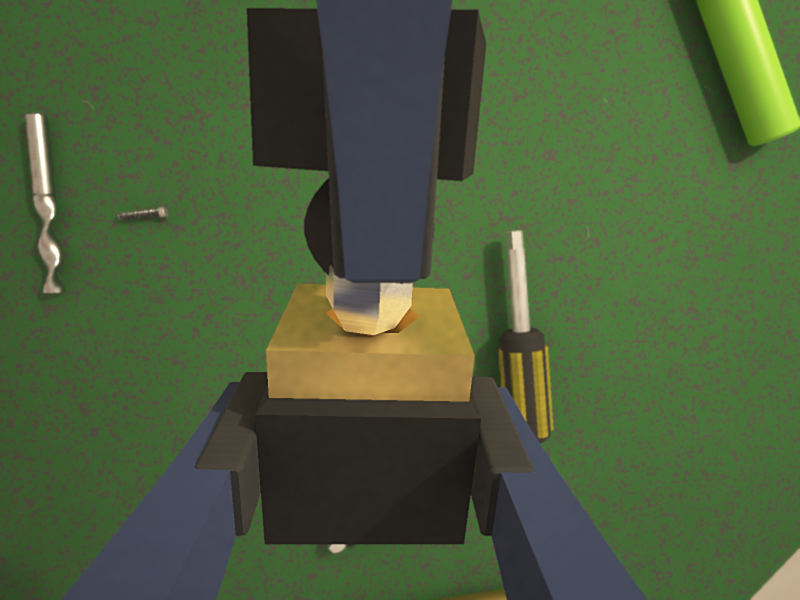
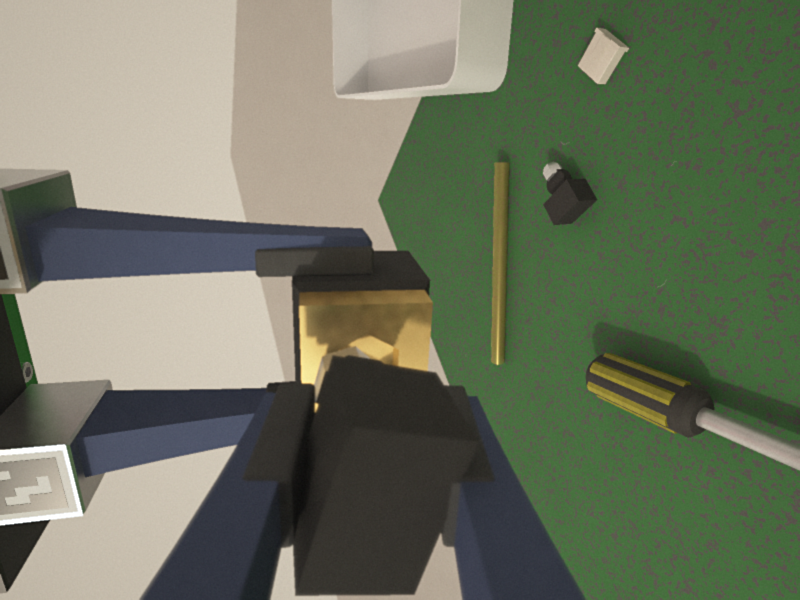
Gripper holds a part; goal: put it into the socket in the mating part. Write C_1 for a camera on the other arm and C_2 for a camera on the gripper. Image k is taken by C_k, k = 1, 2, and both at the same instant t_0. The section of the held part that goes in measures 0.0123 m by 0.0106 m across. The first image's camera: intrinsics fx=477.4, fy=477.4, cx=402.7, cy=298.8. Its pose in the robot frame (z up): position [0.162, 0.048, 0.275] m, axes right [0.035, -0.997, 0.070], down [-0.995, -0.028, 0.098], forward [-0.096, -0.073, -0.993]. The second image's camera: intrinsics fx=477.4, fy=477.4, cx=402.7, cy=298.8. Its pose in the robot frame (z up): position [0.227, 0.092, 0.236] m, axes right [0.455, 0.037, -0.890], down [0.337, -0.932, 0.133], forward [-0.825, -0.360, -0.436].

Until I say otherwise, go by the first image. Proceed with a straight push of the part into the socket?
No. Tilt the part's rear end 3 degrees toward the camera, pivoting on its tip. Twist it 15 degrees counterclockwise, as seen from its rear end. Move the part 1 mm right and 4 mm away from the camera. Then push it straight in.

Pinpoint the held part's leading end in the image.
[366, 324]

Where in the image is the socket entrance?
[373, 314]

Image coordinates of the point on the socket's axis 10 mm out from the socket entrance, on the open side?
[375, 249]

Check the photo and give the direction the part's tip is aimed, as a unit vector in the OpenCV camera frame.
[-0.06, 0.95, 0.31]

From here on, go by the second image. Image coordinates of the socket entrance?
[366, 367]

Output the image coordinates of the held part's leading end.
[343, 366]

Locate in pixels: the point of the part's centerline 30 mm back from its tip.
[374, 478]

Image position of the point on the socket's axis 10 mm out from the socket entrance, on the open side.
[373, 396]

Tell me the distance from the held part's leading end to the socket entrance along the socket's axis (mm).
0 mm

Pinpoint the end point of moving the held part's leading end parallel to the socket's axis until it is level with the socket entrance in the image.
[343, 365]

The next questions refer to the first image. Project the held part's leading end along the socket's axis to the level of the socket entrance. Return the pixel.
[366, 326]

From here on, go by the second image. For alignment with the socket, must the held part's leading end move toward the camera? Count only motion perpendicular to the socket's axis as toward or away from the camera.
no

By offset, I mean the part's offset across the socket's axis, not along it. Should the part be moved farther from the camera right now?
Yes
